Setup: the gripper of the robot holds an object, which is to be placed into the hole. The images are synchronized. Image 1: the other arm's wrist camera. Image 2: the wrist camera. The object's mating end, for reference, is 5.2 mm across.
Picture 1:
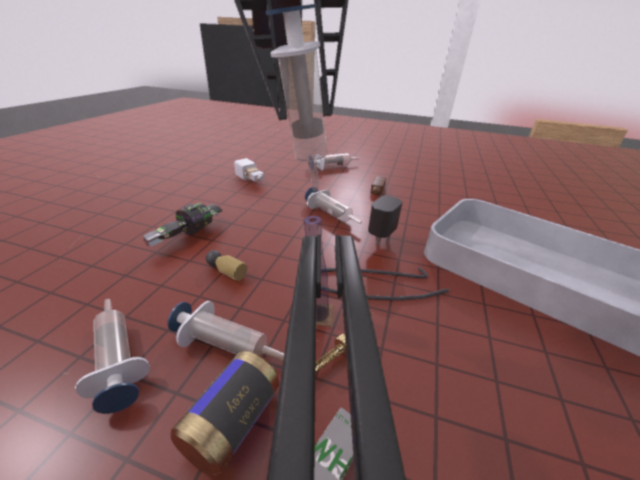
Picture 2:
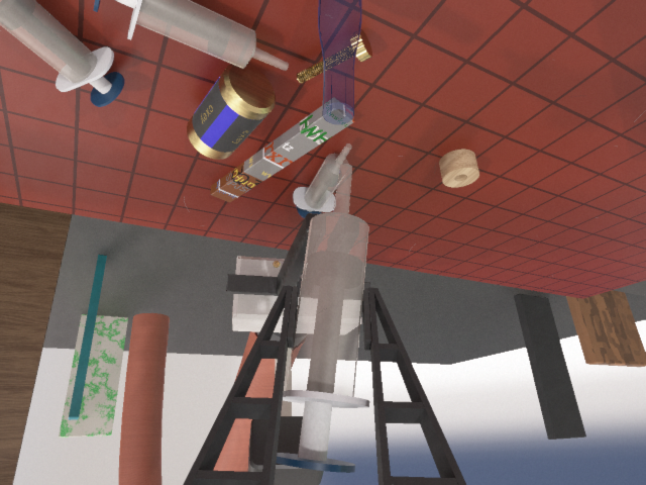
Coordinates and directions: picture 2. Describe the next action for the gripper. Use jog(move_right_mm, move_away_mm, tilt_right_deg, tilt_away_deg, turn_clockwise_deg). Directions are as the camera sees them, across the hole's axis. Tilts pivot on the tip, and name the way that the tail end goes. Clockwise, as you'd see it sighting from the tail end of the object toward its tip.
jog(-3.0, -1.3, 5, -2, 0)
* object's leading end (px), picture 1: (316, 189)
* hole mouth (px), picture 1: (312, 219)
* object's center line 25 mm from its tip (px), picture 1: (310, 149)
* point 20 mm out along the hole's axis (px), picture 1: (311, 191)
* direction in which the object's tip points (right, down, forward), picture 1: [0.12, 0.79, 0.60]
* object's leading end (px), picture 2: (346, 167)
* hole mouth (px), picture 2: (338, 114)
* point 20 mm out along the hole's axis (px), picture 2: (337, 160)
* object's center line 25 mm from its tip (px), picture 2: (338, 234)
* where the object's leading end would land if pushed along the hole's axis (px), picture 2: (346, 117)
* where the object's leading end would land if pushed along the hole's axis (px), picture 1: (317, 220)
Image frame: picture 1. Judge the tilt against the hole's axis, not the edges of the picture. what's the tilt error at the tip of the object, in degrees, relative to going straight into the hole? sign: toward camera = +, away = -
-3.4°
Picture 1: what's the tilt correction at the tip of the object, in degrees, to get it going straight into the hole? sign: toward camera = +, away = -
+3.4°
